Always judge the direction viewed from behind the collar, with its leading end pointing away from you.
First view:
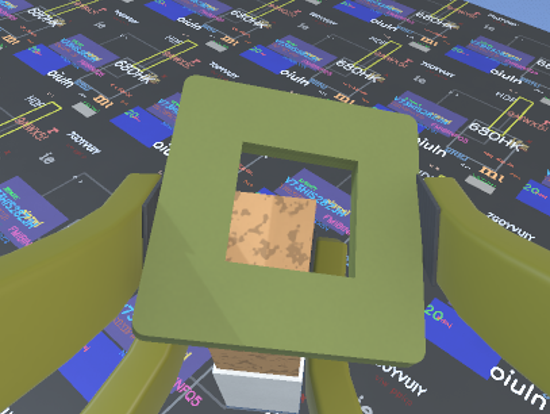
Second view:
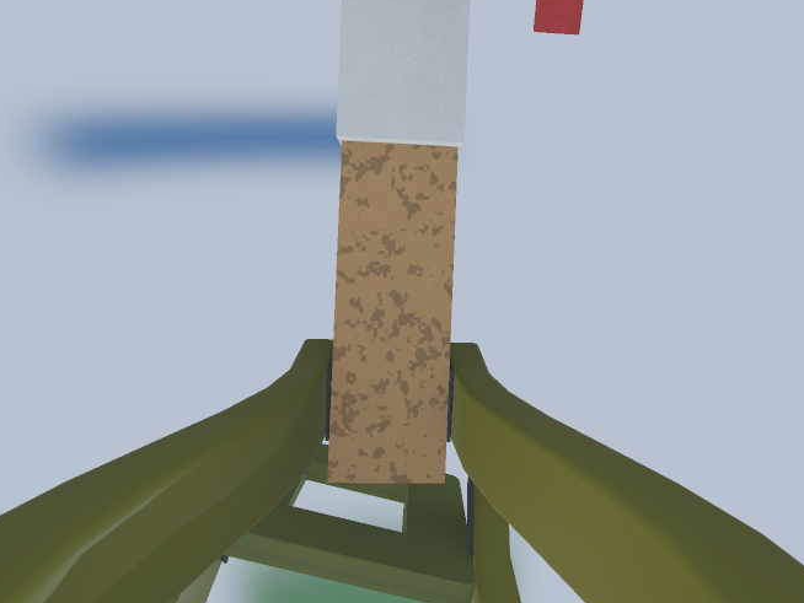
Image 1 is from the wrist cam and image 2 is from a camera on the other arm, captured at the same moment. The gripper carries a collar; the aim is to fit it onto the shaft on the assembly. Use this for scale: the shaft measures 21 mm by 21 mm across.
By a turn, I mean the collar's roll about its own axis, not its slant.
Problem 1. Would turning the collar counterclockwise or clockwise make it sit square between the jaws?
Counterclockwise
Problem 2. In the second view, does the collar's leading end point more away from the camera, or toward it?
Toward
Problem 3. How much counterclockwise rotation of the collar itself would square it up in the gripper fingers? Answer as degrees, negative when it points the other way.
3.4
